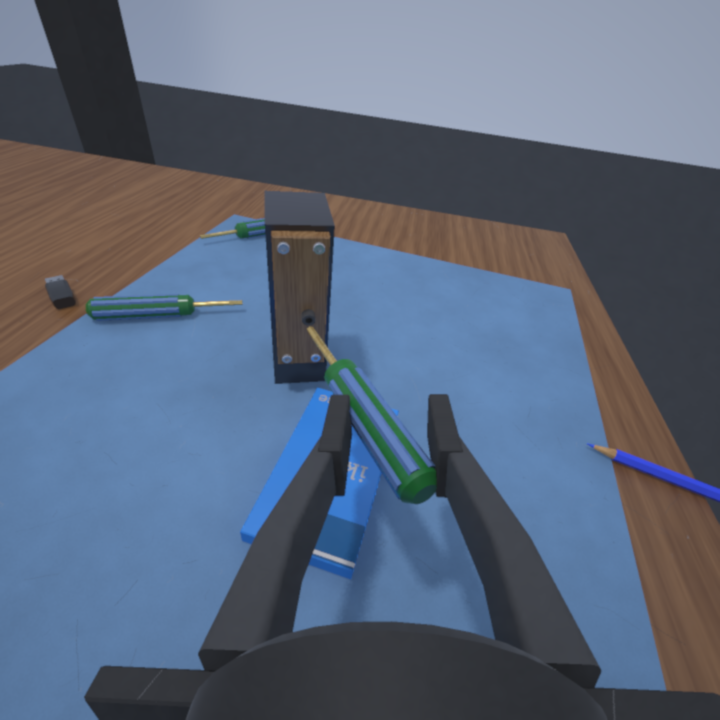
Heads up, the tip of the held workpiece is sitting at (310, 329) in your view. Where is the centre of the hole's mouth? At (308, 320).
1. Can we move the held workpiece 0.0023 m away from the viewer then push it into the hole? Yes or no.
No. Tilt the held workpiece's back end 16° to the left and 3° away from the viewer, pivoting on its tip. Twist it 10° clockwise, as seen from its back end. Then make that move, and guide it straight in.
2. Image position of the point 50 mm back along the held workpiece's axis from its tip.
(350, 387)
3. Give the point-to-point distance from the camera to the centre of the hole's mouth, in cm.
22.0 cm
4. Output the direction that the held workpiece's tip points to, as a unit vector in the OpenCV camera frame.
[-0.44, -0.57, 0.69]
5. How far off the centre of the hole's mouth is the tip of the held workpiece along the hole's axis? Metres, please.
0.0107 m
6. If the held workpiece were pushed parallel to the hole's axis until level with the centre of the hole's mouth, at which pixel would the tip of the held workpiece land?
(308, 317)
